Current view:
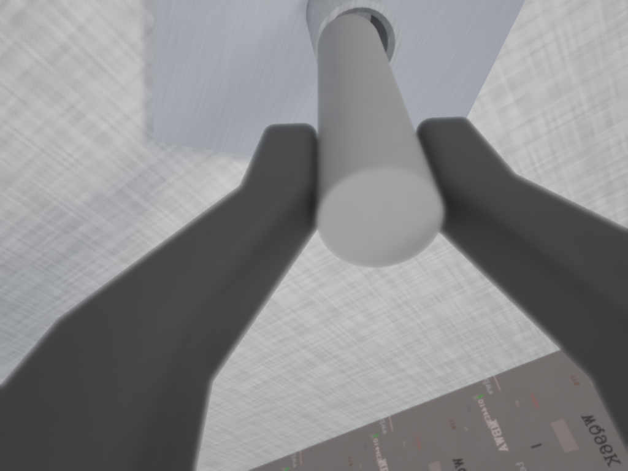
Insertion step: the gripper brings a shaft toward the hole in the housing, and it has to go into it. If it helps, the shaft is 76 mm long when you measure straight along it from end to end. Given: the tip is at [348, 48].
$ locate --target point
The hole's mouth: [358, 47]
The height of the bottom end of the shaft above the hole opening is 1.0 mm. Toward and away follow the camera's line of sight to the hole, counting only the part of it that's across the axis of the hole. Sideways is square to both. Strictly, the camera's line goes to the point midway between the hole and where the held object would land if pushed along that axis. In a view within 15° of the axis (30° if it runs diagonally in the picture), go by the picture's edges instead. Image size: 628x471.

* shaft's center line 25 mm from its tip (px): [354, 82]
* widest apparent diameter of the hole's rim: 67 px
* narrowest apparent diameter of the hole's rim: 60 px
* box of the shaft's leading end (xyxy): [317, 14, 380, 79]
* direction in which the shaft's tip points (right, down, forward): [0.01, -0.63, 0.77]
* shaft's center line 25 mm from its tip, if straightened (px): [365, 87]
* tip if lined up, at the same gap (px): [358, 49]
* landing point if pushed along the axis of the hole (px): [348, 47]
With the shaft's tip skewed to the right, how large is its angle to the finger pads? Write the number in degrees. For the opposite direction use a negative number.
0
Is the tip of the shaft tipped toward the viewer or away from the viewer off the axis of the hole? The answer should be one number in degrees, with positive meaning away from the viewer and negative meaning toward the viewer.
5
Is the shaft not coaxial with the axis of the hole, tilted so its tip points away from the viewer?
yes
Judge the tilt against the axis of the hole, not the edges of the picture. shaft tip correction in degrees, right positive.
-4
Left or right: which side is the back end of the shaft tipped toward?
Left
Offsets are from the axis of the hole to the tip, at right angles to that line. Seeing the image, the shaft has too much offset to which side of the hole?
The left
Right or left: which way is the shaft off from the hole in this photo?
It's off to the left.
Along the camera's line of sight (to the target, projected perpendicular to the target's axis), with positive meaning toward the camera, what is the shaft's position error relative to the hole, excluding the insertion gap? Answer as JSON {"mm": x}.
{"mm": 1}
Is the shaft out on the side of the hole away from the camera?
No
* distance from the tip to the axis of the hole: 3 mm
